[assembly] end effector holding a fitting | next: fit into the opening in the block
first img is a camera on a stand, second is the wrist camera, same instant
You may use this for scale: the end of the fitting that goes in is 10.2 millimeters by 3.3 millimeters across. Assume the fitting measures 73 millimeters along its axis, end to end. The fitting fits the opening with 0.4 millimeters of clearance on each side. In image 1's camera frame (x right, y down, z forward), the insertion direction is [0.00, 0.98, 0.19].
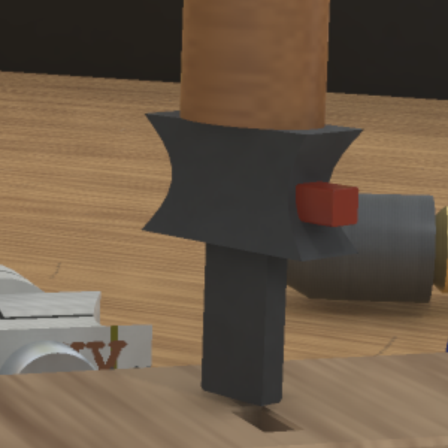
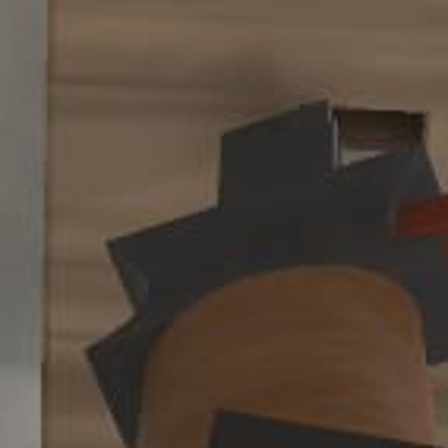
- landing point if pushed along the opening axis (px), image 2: (281, 126)
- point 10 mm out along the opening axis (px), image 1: (266, 334)
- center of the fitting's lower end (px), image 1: (240, 396)
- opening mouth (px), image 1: (263, 418)
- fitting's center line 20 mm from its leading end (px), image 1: (246, 232)
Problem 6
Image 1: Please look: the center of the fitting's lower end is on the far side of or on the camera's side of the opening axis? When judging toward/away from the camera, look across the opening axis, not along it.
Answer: far side
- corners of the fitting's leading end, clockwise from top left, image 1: (202, 390), (221, 387), (279, 402), (260, 406)
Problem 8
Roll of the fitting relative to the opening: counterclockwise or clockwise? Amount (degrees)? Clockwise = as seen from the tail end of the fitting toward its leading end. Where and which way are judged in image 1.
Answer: 22 degrees counterclockwise
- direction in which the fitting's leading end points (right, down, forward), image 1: [0.00, 0.98, 0.19]
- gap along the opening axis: 0.001 m
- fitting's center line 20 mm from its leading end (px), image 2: (282, 249)
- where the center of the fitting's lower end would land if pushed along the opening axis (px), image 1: (240, 403)
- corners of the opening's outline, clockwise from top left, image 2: (303, 108), (425, 114), (422, 155), (301, 150)
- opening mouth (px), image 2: (363, 132)
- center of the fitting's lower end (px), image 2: (281, 130)
